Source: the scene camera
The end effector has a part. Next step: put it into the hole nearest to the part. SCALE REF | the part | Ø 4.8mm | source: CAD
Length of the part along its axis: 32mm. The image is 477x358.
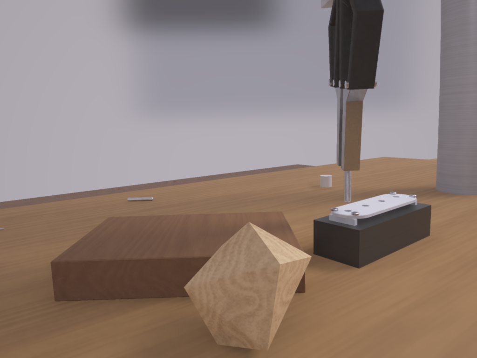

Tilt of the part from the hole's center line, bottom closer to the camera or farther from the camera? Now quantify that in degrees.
Can't tell exactly from this view: probably between 35 degrees closer and 2 degrees closer. A closer look or another angle would help.
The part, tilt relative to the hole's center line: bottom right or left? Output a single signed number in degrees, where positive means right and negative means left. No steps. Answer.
1
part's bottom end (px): (347, 201)
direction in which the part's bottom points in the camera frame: [0.01, 1.00, 0.02]
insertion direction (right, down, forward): [0.03, 0.99, 0.15]
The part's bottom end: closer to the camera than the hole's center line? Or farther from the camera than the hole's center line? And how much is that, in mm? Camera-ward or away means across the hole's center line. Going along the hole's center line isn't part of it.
Hard to tell from this view: probably between 9.0 mm closer and 4.0 mm farther. I'd look again from closer, or from another side.
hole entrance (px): (347, 210)
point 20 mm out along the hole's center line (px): (348, 182)
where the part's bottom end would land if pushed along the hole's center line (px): (347, 210)
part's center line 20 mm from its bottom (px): (347, 173)
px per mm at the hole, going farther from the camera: 0.3
